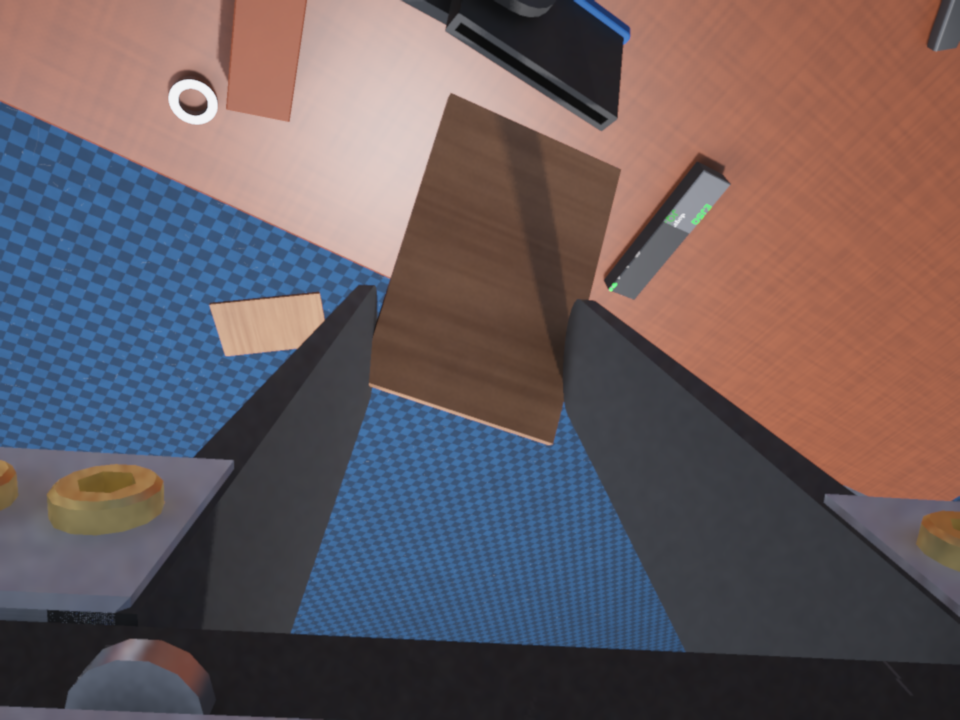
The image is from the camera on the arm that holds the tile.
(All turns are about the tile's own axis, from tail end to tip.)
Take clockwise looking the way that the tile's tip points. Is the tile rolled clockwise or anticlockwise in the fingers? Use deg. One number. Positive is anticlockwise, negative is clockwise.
-15
